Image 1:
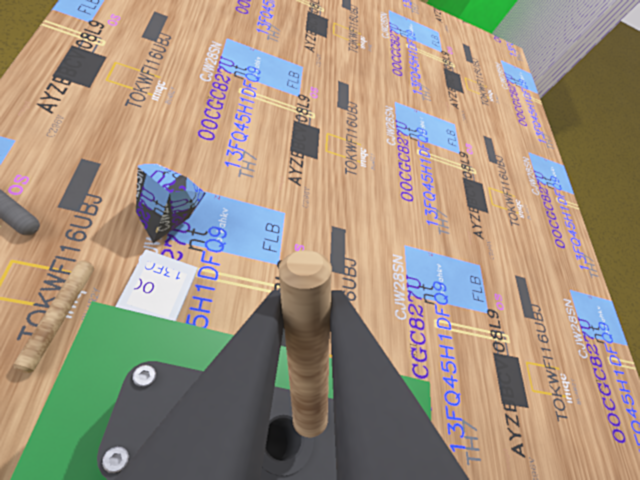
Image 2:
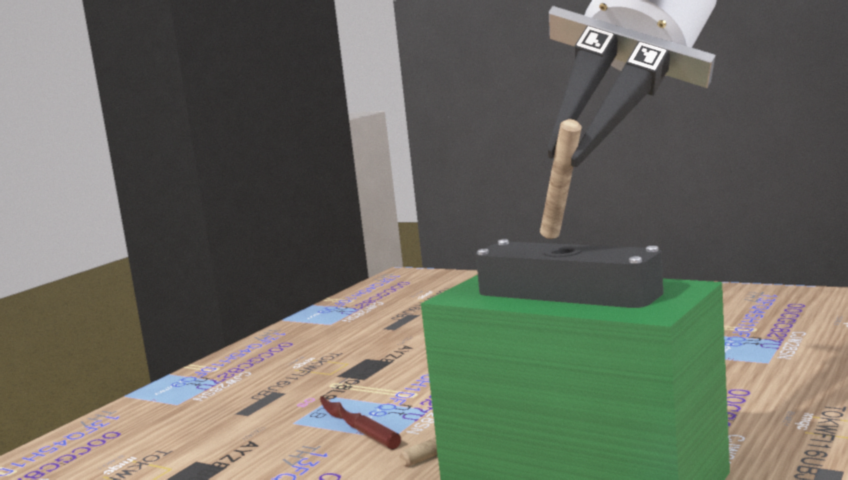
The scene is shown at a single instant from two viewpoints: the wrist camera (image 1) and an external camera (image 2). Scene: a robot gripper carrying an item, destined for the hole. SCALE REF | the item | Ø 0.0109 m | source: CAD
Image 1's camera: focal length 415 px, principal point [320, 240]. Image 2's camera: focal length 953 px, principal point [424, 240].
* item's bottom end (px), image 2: [549, 234]
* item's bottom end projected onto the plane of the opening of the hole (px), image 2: [550, 252]
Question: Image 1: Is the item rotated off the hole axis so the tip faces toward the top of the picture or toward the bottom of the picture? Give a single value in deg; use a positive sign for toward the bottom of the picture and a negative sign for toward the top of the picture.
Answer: 22.7
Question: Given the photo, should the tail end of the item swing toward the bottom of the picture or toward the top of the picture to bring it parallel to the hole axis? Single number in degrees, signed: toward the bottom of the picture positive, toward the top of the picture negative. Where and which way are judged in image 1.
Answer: 22.7
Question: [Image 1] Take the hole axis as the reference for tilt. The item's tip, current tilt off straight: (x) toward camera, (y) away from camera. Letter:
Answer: y
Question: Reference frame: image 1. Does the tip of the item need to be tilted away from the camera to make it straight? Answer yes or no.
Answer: no
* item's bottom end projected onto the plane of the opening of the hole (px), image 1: [300, 426]
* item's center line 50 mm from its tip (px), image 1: [307, 328]
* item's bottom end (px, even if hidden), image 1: [310, 422]
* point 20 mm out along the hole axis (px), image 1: [303, 431]
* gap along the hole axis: 10.1 mm
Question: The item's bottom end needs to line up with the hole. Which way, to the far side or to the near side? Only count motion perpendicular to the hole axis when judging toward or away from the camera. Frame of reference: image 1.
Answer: near side
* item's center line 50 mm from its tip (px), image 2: [564, 159]
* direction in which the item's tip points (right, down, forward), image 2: [-0.08, 0.80, 0.60]
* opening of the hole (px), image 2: [562, 250]
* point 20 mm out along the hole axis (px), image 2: [559, 216]
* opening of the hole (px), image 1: [283, 438]
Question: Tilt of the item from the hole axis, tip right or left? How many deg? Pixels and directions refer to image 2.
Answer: left, 12.9 degrees
